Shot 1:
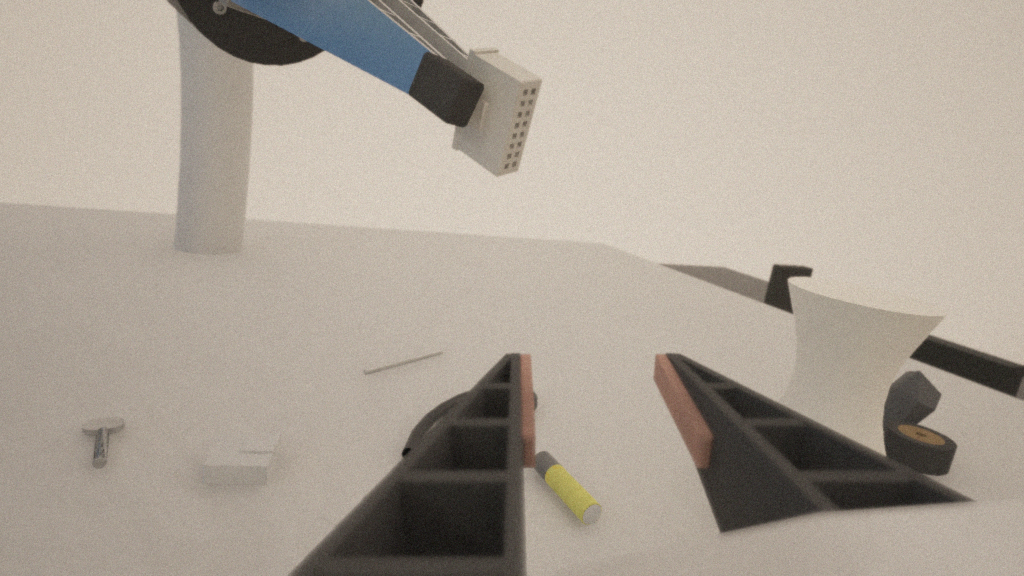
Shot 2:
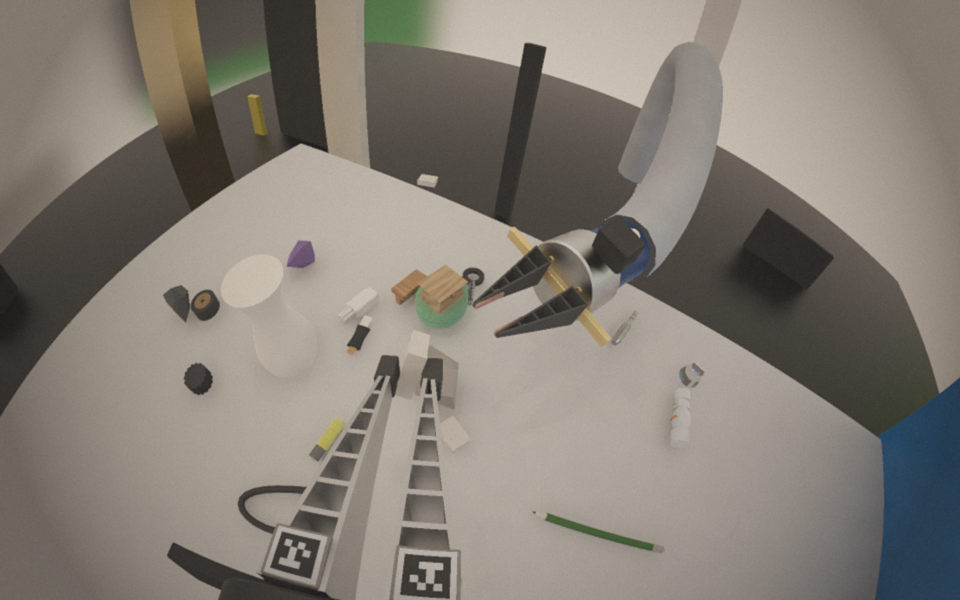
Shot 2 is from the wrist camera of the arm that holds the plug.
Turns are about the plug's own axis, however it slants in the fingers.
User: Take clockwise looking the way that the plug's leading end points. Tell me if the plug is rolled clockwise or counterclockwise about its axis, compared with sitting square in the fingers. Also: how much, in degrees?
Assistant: 18.4 degrees clockwise
